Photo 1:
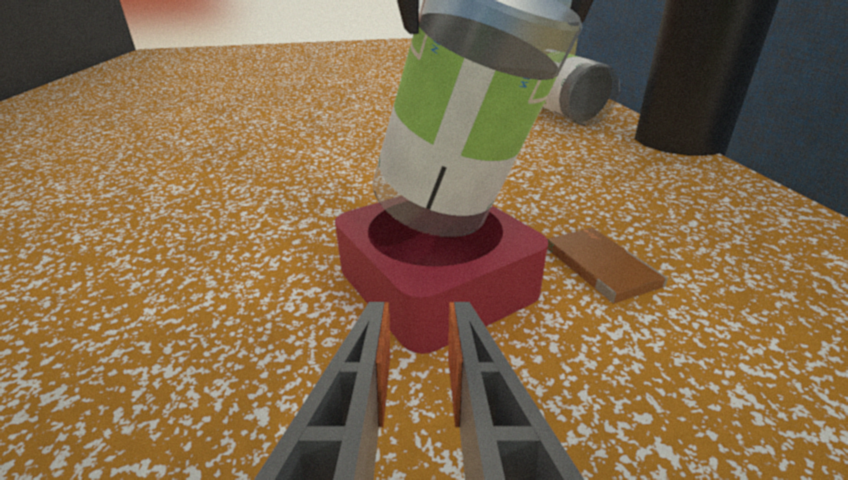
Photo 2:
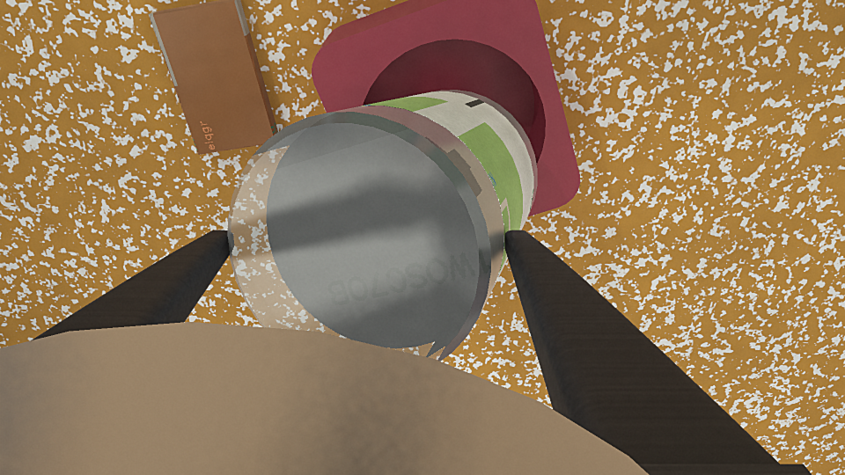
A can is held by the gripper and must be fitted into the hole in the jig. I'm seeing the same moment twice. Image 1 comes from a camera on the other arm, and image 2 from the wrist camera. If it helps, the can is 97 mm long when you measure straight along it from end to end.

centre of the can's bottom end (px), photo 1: (429, 199)
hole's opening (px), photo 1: (435, 227)
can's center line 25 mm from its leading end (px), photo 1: (445, 156)
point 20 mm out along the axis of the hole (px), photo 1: (434, 190)
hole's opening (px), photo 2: (452, 134)
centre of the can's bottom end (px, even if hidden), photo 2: (452, 176)
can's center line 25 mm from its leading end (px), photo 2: (434, 189)
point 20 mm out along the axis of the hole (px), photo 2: (454, 155)
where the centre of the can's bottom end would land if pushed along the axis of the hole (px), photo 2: (451, 164)
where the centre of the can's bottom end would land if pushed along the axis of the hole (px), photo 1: (429, 217)
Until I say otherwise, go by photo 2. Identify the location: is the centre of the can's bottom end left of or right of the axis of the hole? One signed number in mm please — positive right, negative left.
-1
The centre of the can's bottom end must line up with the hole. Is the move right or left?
right
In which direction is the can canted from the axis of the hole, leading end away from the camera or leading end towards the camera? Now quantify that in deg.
15° away
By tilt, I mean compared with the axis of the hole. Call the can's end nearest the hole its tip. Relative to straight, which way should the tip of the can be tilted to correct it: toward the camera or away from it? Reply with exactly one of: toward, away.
toward
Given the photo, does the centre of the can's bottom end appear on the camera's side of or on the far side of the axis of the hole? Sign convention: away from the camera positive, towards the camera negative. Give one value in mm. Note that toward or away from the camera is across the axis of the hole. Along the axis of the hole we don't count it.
11
